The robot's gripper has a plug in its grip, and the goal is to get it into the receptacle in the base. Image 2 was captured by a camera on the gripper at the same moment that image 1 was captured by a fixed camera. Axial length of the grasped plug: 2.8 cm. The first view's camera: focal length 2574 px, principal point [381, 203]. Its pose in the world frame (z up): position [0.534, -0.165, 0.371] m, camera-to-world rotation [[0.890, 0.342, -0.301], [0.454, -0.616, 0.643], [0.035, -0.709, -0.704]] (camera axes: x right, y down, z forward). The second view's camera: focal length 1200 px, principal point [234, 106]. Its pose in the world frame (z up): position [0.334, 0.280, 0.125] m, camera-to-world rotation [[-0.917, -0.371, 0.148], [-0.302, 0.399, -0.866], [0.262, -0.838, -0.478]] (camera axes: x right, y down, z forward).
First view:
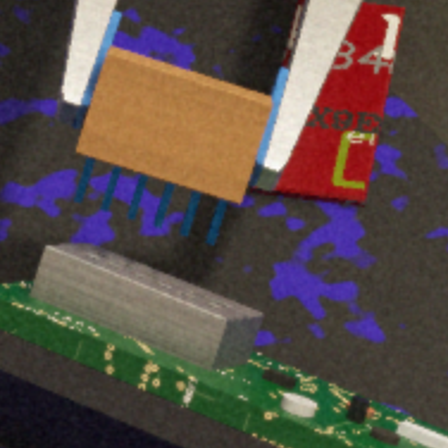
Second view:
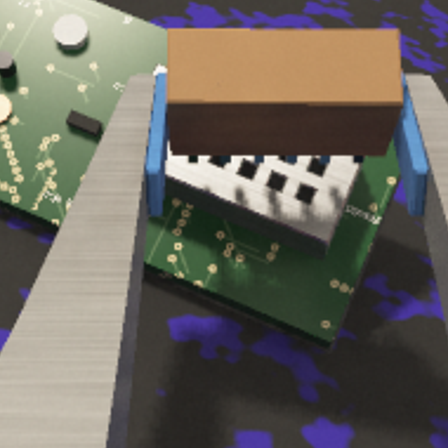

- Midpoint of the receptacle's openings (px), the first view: [155, 279]
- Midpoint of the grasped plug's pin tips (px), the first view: [144, 220]
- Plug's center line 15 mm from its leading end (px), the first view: [168, 143]
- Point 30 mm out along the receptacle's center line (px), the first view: [206, 126]
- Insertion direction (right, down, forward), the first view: [-0.32, 0.94, 0.13]
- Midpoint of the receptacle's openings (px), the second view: [239, 150]
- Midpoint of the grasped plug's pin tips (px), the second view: [274, 144]
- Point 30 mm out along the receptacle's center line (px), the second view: [242, 75]
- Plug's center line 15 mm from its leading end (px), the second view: [279, 105]
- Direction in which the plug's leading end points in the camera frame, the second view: [-0.01, 0.40, 0.92]
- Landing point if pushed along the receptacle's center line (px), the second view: [272, 164]
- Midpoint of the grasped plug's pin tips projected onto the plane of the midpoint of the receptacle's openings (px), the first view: [128, 268]
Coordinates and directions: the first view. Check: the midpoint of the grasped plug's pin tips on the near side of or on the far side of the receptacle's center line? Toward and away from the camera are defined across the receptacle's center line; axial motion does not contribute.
Far side
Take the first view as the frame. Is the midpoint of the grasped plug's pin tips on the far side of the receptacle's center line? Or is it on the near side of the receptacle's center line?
Far side
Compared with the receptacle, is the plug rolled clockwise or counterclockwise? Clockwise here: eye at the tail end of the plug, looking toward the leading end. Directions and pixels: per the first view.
Counterclockwise
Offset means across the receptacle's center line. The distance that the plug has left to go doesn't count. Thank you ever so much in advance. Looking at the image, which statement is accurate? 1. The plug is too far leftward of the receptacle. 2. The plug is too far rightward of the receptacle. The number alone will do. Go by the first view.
1
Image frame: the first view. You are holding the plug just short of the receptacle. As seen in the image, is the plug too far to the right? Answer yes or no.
No
